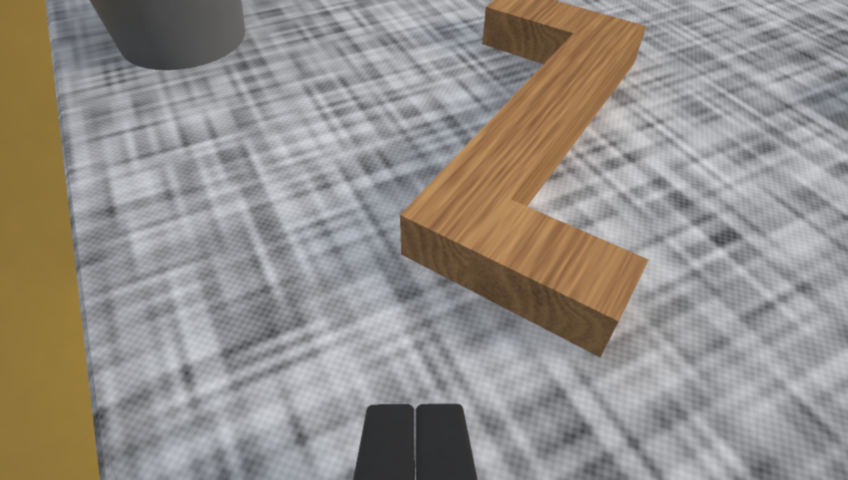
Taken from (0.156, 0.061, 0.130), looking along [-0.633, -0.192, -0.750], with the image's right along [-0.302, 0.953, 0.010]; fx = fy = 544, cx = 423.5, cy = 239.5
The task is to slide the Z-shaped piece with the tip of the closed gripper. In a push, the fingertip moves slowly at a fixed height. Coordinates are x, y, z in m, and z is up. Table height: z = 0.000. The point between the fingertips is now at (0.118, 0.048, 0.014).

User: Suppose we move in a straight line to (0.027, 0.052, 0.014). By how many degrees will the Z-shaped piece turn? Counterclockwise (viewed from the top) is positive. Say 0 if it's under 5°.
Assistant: 0

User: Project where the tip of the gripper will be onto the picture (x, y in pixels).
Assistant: (516, 185)

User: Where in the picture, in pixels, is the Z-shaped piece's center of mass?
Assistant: (542, 122)

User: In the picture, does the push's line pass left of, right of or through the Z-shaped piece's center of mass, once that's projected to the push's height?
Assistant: Through it
